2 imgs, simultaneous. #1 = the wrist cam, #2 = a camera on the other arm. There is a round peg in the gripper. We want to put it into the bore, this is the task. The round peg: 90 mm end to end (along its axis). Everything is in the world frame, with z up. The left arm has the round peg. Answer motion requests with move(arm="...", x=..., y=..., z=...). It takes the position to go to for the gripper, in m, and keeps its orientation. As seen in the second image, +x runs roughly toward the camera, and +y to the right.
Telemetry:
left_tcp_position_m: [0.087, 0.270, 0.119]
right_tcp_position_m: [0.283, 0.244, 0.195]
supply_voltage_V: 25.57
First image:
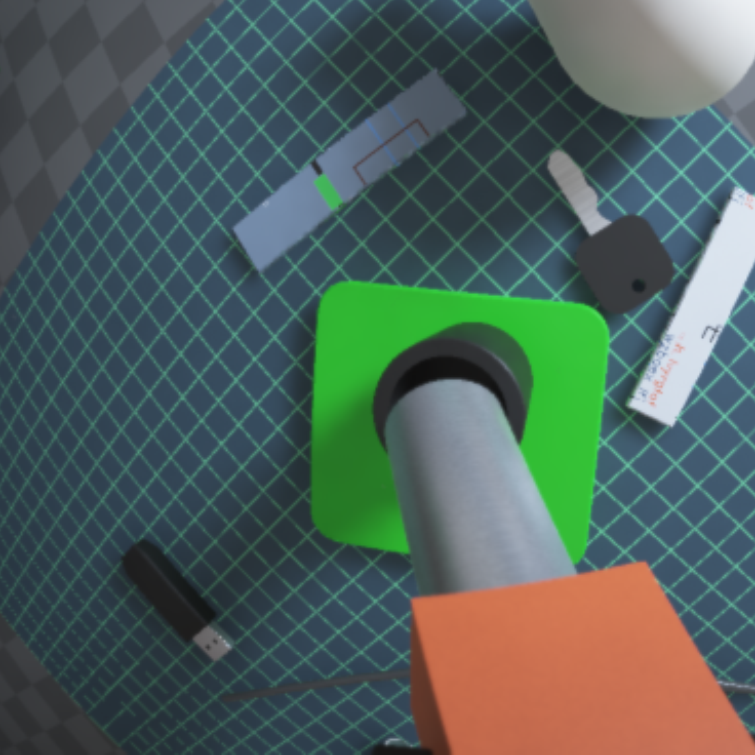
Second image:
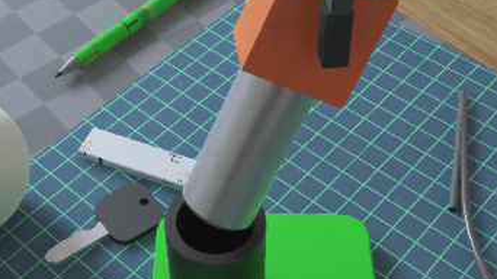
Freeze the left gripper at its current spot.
move(arm="left", x=0.087, y=0.270, z=0.119)

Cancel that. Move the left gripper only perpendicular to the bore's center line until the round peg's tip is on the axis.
move(arm="left", x=0.087, y=0.270, z=0.119)
